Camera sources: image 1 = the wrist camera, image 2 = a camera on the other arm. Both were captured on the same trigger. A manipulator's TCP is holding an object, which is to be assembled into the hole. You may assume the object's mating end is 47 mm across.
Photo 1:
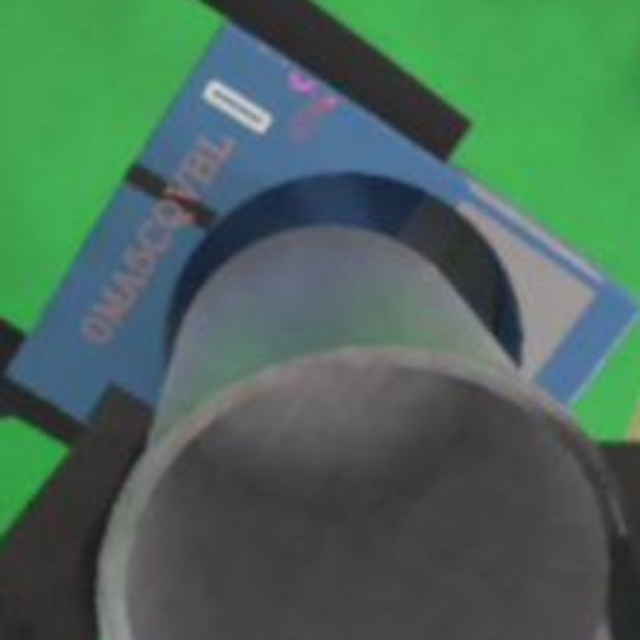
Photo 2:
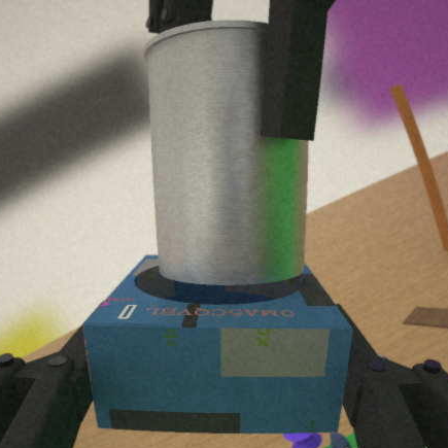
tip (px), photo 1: [326, 376]
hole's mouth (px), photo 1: [344, 351]
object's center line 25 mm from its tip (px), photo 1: [338, 435]
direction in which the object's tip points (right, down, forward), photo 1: [-0.08, -0.36, 0.93]
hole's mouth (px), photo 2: [219, 277]
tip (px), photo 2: [231, 267]
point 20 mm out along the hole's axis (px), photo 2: [219, 216]
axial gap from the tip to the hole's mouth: 3 mm
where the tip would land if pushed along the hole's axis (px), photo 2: [231, 277]
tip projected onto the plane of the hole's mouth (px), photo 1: [326, 369]
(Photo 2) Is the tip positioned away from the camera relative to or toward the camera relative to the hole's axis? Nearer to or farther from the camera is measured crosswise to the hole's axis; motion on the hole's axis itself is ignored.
toward
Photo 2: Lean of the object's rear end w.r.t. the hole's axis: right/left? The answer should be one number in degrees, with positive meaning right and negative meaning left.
-1
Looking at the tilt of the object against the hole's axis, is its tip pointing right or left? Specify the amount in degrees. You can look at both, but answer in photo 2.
1° right
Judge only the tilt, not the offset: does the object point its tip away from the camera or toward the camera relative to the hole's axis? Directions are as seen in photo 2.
toward
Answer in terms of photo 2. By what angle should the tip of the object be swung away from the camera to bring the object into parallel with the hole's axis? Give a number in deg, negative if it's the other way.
2
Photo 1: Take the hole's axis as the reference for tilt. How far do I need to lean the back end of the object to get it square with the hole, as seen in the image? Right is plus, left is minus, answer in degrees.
-3°
